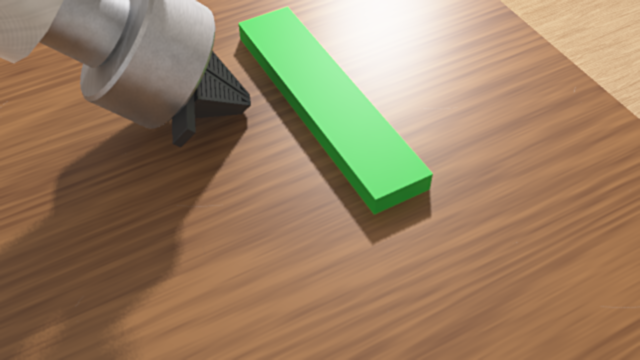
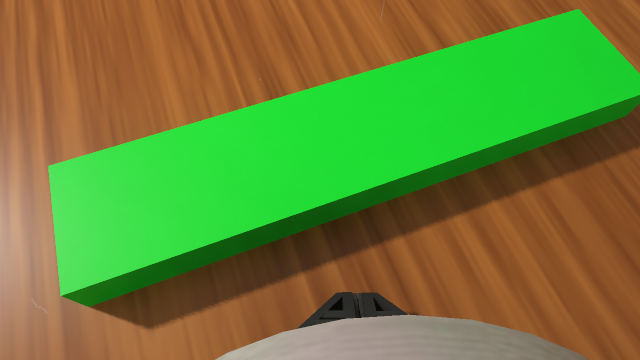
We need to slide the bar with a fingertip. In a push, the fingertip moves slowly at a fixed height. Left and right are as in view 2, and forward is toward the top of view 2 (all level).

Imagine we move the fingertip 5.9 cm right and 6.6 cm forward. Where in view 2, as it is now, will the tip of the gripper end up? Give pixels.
(532, 96)

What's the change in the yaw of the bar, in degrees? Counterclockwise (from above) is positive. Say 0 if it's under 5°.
11

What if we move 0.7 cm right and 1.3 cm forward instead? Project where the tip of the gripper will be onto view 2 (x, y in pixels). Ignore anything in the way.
(381, 257)

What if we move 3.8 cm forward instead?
(351, 174)

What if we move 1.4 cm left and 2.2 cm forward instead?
(302, 225)

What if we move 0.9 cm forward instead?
(354, 271)

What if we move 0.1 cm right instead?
(359, 307)
